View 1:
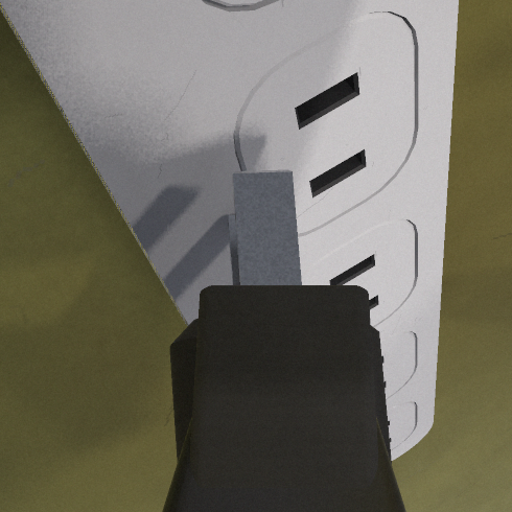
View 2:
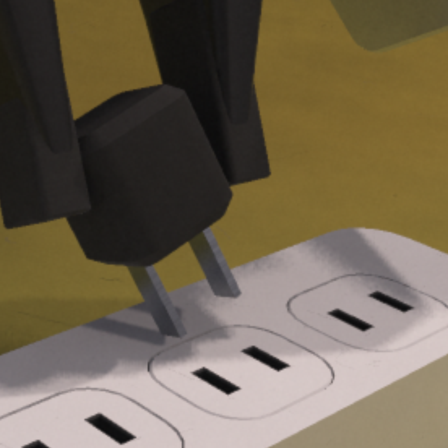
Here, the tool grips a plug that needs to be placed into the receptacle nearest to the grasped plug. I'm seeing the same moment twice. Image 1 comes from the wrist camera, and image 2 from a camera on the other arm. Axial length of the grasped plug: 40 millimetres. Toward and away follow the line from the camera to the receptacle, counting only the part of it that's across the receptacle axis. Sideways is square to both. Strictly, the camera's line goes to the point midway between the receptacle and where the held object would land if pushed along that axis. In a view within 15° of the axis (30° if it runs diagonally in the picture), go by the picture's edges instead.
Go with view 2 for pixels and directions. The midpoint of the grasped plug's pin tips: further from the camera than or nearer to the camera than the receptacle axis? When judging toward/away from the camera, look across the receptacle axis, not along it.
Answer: further

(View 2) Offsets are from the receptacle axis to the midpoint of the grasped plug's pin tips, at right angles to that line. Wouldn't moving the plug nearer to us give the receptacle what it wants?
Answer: Yes

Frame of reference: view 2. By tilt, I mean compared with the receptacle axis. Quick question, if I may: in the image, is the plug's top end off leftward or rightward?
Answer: It is off 32° leftward.

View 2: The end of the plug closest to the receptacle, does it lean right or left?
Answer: It leans right.

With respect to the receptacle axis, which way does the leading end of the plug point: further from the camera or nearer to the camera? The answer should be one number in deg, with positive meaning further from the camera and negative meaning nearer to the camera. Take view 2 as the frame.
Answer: -2

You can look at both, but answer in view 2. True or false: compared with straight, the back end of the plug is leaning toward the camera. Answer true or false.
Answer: false

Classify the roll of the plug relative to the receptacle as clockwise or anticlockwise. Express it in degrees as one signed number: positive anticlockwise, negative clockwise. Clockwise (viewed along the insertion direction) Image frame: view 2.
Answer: -10

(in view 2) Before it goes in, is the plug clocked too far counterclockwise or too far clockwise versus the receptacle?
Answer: clockwise

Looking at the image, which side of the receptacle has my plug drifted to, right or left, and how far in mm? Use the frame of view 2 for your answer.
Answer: Left, 7.9 mm

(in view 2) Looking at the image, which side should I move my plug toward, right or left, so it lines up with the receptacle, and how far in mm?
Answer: Right, 7.9 mm

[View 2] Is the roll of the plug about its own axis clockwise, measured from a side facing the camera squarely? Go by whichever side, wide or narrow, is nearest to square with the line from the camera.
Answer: no
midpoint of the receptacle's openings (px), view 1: [333, 139]
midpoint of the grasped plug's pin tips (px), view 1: [257, 194]
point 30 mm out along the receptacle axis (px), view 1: [481, 320]
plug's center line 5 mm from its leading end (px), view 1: [260, 236]
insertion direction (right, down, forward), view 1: [-0.49, -0.77, 0.40]
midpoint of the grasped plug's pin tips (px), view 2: [202, 315]
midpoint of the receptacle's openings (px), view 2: [241, 369]
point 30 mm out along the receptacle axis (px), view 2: [271, 204]
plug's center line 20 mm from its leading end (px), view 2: [153, 216]
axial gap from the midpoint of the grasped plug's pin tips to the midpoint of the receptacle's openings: 3.7 mm
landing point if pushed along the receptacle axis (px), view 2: [199, 334]
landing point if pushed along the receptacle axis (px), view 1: [241, 173]

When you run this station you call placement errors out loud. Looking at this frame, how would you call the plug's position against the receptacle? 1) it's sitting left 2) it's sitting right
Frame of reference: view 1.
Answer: 1

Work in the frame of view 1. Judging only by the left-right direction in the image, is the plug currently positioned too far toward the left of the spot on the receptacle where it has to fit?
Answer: Yes

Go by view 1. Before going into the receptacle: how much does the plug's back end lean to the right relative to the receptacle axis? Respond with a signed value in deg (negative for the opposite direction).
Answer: -31

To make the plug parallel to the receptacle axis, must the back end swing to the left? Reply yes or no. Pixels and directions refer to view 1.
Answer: no
